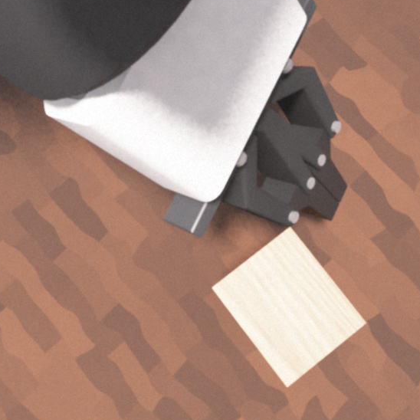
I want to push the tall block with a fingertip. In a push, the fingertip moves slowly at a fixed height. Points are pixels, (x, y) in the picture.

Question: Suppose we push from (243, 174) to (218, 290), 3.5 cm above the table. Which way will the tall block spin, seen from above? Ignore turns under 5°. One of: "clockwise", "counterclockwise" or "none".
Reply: counterclockwise
